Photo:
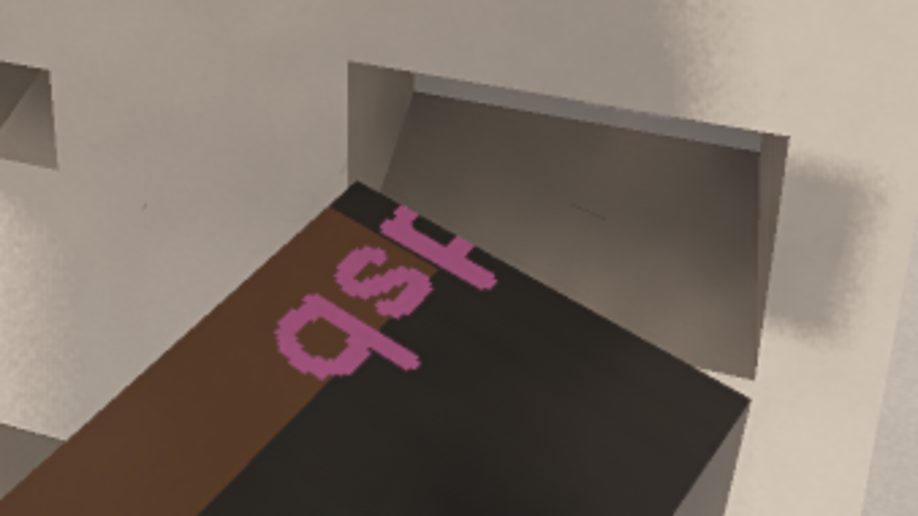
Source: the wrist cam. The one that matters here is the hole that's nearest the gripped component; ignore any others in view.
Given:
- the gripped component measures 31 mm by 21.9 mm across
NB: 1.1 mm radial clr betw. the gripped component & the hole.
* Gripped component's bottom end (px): (524, 387)
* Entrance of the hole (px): (549, 219)
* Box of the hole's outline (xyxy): [346, 60, 789, 381]
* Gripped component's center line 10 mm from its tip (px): (452, 472)
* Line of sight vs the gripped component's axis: 51°
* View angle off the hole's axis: 40°
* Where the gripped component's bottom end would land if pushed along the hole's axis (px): (547, 262)
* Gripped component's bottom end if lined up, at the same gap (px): (526, 341)
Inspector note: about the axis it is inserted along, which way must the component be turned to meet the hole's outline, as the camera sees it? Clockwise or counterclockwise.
counterclockwise
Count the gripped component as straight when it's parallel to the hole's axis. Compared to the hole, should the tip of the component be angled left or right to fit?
Left.
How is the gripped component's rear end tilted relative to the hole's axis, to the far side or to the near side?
Far side
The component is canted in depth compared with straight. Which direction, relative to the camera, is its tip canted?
Toward the camera
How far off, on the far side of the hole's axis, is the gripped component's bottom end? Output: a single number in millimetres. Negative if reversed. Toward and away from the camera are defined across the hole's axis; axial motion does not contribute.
4.5
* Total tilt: 21°
